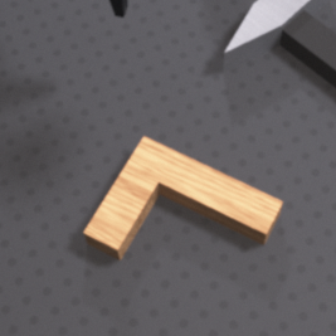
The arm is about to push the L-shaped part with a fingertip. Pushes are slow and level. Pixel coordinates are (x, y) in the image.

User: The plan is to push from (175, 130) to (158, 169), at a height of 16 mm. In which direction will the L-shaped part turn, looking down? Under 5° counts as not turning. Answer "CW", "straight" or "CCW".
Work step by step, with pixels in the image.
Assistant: In the image, it goes mostly down.
The center of mass is at (176, 197).
The push's line passes left of the center of mass.
Pushing down, left of the center of mass, turns it counterclockwise.
Answer: CCW
